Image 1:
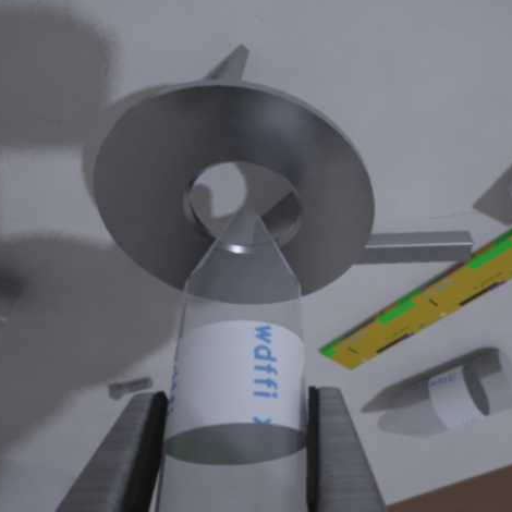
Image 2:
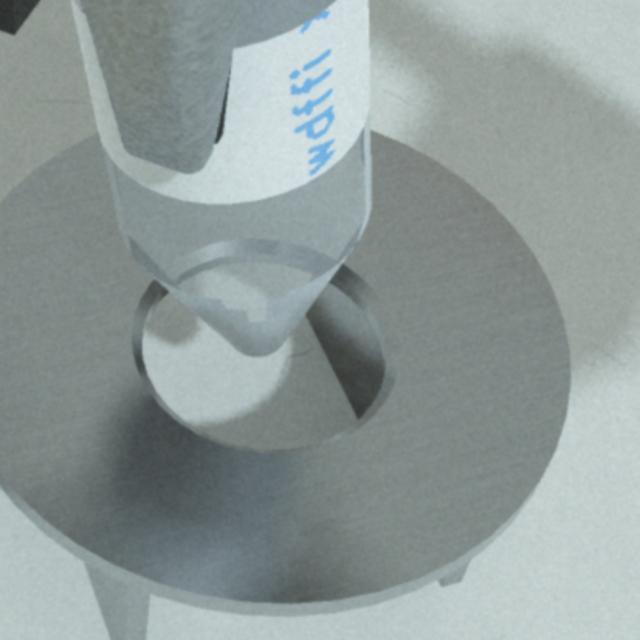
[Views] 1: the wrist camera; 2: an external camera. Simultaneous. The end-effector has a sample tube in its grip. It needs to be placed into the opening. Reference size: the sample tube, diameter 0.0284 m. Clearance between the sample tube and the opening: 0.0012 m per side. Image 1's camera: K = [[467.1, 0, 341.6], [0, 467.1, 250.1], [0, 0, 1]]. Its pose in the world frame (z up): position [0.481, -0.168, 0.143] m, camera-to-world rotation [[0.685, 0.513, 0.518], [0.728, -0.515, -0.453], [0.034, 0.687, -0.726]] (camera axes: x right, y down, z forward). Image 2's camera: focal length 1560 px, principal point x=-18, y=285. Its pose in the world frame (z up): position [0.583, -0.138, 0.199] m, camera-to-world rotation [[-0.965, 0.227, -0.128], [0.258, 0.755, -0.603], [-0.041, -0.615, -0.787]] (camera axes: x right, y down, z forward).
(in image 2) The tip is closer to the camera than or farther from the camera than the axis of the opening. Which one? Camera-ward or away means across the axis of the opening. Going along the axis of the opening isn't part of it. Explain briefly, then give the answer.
Image 2: tip at x=257, y=334, opening at x=264, y=340
Image 1: tip at x=246, y=217, opening at x=244, y=211
Let g be the gap along the axis, d the offset away from image 2's camera, and s the offset to the right in image 2
s ≈ -0.9 mm
In image 2 it looks 0.6 mm out along the axis: 0.6 g + 0.8 d = 0.6
In image 1 it looks 1.0 mm across the axis (right is positive): -0.86 d - 0.51 s = 1.0
Solving: g = 1.8 mm, d = -0.6 mm
So: Closer
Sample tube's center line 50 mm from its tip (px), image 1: x=240, y=387
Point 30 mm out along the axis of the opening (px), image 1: x=229, y=289
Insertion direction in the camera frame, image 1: [-0.03, -0.69, 0.73]
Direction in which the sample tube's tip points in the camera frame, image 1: [-0.10, -0.79, 0.61]
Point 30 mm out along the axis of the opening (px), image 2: x=291, y=182
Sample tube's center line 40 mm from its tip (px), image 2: x=232, y=111
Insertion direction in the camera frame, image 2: [0.04, 0.62, 0.79]
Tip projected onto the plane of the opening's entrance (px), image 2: x=256, y=343
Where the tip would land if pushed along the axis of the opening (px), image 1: x=247, y=213
